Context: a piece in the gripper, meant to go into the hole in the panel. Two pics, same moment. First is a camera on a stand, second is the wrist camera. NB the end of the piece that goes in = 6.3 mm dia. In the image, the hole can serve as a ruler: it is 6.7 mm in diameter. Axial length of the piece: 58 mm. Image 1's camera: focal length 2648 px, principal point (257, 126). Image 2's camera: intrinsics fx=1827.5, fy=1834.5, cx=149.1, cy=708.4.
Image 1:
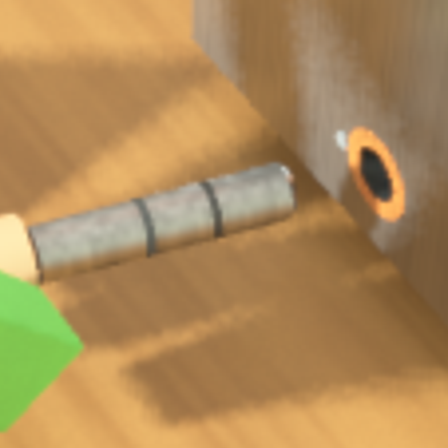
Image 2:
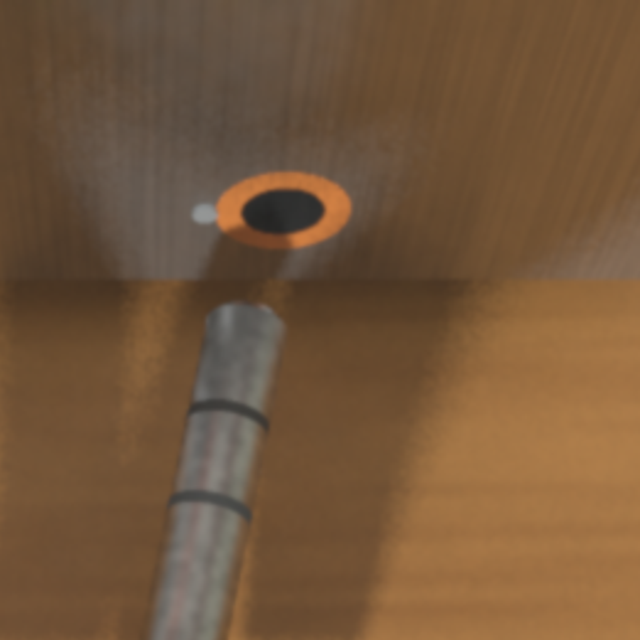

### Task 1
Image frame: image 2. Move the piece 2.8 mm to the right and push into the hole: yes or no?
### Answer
No. Swing the piece's tail end 11° to the right, pivoting on its leading end. Then make that move, and slide it straight in.
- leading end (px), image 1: (290, 189)
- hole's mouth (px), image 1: (376, 174)
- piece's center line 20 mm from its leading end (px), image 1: (114, 234)
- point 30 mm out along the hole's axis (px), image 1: (139, 281)
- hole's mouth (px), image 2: (283, 211)
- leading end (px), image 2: (249, 316)
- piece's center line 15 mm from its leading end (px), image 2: (213, 491)
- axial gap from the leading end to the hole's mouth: 9.3 mm
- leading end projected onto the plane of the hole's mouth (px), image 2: (247, 210)
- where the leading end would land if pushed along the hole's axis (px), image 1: (361, 157)
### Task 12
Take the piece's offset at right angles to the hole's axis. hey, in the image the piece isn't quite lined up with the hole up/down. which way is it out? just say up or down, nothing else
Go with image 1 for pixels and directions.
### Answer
up
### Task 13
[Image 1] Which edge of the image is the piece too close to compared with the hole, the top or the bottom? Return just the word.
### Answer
top
